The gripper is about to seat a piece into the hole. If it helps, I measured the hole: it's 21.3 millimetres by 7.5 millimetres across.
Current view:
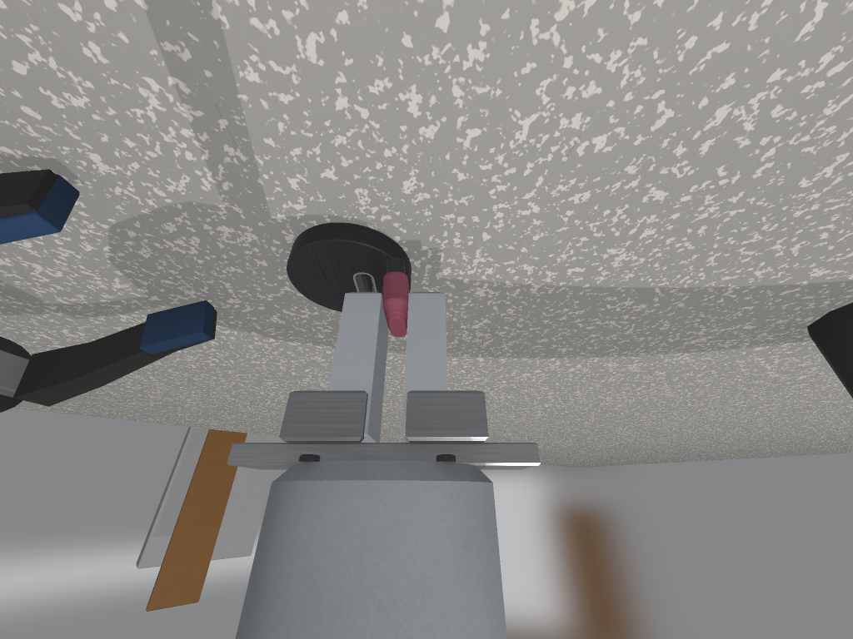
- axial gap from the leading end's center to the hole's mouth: 1.5 mm
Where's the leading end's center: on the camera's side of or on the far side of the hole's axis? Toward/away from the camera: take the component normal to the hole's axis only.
camera's side
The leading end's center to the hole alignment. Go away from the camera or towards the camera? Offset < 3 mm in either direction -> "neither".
away
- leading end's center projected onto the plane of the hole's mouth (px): (397, 270)
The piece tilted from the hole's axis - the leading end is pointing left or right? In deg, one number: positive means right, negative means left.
-4
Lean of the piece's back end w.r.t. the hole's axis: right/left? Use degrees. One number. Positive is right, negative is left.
4
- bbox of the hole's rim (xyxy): [355, 273, 376, 300]
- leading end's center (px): (397, 273)
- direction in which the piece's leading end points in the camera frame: [-0.06, -0.87, 0.49]
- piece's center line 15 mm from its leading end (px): (397, 302)
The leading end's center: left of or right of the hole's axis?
right
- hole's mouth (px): (366, 288)
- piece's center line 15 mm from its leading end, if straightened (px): (395, 302)
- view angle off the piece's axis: 51°
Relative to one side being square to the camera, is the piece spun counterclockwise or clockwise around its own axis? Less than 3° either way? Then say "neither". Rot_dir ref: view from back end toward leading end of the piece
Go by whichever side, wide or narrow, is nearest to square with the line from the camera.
counterclockwise
